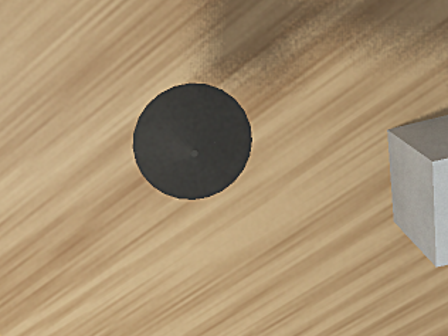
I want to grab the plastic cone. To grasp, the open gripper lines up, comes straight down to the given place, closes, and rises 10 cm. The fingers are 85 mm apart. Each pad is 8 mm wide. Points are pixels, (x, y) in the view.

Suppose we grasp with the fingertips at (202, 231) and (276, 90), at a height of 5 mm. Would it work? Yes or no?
No
